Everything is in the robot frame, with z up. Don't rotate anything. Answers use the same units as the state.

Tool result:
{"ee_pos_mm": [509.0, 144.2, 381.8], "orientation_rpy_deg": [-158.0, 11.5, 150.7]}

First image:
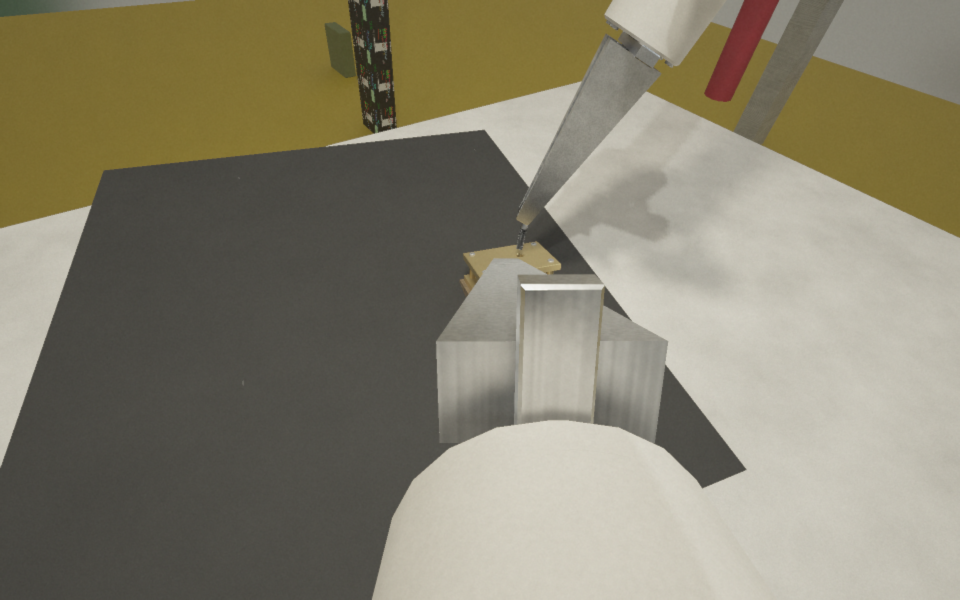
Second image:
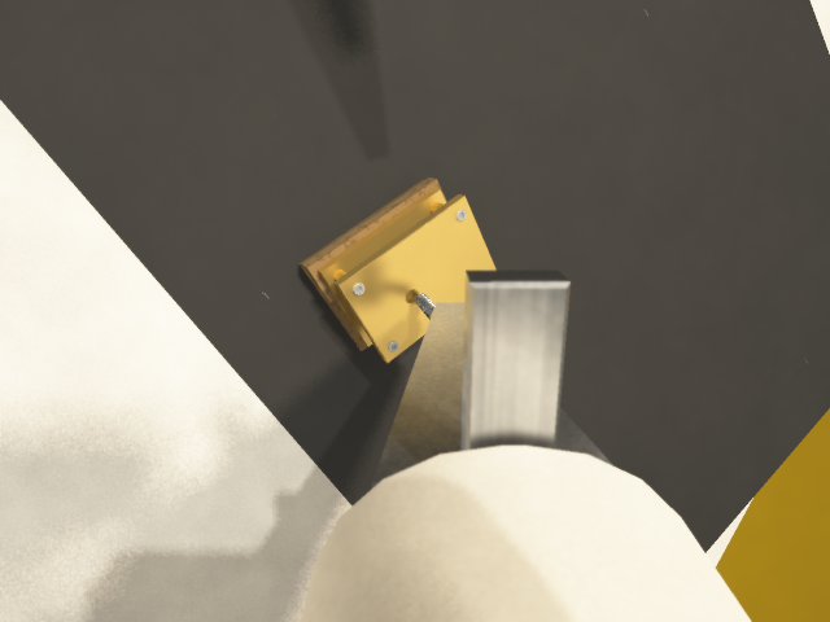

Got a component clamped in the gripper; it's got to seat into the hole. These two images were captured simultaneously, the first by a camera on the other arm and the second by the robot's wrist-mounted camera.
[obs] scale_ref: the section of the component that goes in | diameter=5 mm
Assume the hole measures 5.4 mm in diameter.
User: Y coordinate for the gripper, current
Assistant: 144.2
